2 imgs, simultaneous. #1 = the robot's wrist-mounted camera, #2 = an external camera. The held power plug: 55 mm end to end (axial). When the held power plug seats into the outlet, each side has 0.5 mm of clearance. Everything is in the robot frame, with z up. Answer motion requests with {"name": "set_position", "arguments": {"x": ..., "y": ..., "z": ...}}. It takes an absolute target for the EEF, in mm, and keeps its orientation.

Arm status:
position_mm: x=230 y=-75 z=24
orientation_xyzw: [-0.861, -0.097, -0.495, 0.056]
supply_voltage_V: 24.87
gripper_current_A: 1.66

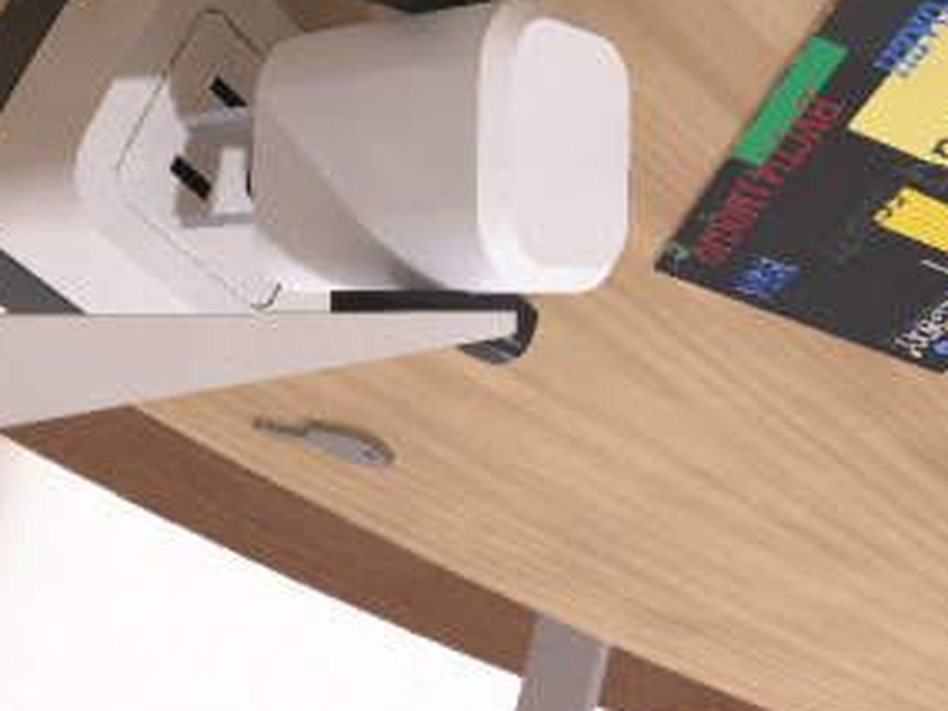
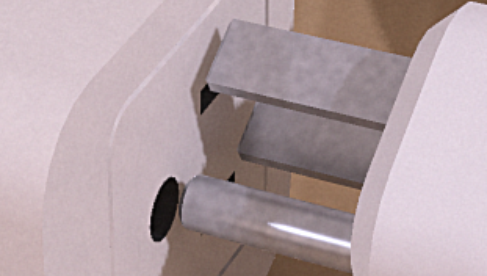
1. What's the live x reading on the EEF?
230
